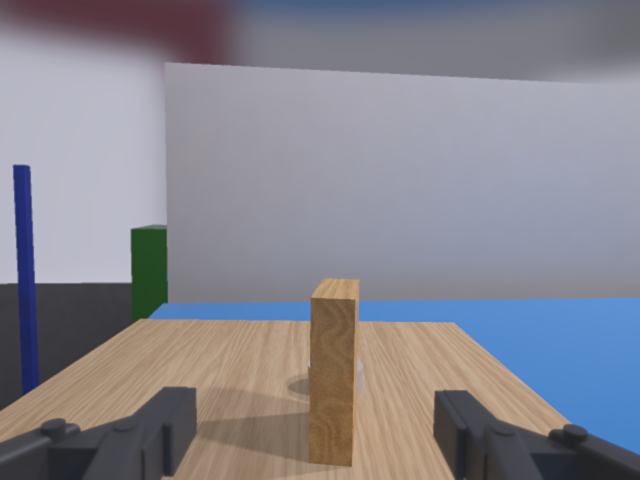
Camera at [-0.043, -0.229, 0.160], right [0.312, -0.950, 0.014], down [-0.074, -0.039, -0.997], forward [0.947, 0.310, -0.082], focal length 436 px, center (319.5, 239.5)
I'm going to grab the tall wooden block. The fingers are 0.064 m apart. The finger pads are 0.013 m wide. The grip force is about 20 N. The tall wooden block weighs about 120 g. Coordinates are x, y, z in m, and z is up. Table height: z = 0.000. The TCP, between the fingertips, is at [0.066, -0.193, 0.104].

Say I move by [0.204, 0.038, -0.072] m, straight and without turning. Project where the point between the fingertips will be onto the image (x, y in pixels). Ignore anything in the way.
[353, 373]

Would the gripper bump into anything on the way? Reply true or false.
true
